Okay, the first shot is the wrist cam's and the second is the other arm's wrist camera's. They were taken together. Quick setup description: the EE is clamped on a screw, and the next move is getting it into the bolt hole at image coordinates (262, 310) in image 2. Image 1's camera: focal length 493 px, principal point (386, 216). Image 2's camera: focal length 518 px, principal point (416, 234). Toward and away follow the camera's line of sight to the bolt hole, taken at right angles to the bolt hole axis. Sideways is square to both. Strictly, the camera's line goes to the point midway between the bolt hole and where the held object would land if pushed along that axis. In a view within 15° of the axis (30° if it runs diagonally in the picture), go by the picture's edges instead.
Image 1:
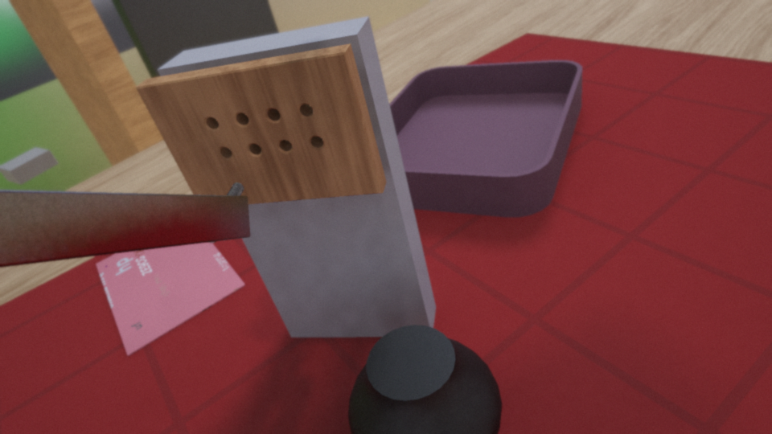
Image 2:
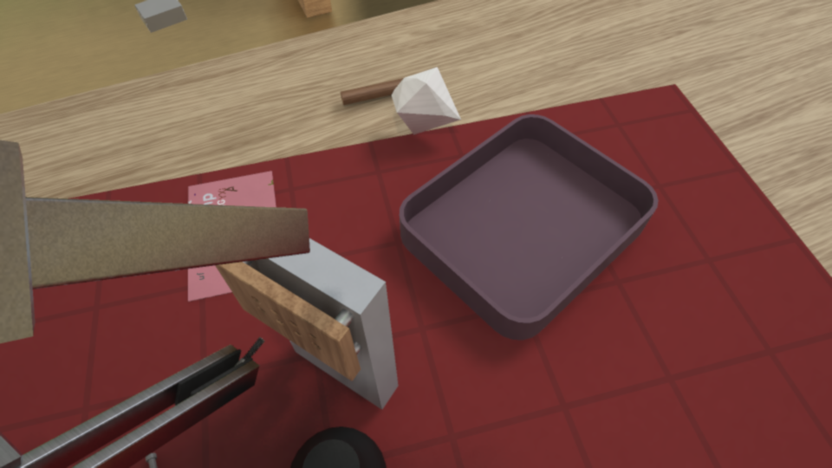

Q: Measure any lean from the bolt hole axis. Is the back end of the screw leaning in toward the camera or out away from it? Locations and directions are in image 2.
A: away
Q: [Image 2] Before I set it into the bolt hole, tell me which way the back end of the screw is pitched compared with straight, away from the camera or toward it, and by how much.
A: Away from the camera by 4°
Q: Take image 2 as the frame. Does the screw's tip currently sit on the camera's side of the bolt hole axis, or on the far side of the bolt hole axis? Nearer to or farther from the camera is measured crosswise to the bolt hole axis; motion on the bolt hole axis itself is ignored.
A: far side
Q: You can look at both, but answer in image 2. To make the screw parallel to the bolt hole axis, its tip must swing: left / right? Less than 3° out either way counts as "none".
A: none
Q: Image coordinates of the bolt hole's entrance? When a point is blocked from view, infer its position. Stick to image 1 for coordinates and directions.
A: (225, 153)
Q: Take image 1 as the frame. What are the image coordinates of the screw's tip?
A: (238, 186)
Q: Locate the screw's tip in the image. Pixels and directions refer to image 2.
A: (262, 339)
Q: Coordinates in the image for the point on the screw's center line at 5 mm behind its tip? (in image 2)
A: (253, 350)
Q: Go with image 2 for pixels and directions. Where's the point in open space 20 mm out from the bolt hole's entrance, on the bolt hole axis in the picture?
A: (223, 354)
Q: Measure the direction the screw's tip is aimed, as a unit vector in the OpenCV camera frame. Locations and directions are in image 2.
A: [0.55, -0.73, 0.40]
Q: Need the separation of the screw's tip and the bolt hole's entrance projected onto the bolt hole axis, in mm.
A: 7.2 mm
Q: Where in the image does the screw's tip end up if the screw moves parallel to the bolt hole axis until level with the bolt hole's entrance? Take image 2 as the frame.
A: (275, 323)
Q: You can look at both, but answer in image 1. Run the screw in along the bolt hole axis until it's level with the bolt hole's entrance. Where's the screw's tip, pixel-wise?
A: (249, 171)
